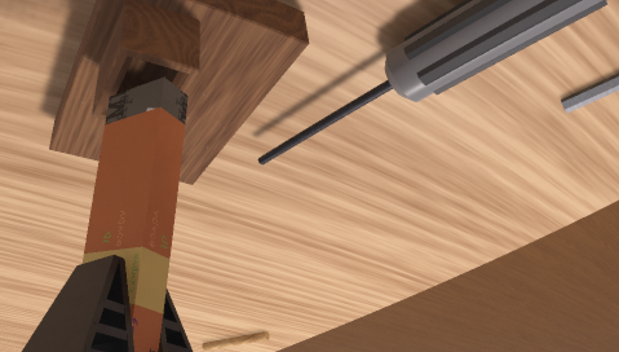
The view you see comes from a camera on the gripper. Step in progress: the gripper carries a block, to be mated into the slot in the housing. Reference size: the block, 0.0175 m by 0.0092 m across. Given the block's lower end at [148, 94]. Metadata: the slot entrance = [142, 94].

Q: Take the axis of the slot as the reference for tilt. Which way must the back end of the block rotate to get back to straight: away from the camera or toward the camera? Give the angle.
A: Toward the camera, 10°

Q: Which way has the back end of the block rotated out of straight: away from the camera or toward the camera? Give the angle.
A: Away from the camera, 10°

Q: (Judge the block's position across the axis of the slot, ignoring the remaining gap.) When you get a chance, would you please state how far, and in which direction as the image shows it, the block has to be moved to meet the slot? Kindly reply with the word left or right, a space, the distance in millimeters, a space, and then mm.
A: left 1.4 mm

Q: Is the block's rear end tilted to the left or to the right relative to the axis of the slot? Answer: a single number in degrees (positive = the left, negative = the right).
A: 2

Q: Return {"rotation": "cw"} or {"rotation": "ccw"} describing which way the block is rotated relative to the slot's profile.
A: {"rotation": "cw"}

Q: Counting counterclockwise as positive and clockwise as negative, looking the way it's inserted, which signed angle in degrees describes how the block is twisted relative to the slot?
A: -32°

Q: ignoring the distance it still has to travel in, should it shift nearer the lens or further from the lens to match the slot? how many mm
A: further from the lens, 4.0 mm

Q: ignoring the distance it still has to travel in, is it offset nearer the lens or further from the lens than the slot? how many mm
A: nearer the lens, 4.0 mm

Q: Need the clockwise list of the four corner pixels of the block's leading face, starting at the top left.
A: [109, 95], [164, 75], [188, 94], [134, 111]

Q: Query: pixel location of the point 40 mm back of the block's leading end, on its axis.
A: [126, 250]

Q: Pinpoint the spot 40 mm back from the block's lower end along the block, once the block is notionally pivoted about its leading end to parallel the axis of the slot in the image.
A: [135, 239]

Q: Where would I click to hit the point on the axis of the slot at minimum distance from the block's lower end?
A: [141, 104]

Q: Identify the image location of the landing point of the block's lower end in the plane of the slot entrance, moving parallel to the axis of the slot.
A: [149, 84]

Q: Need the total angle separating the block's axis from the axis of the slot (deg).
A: 10°
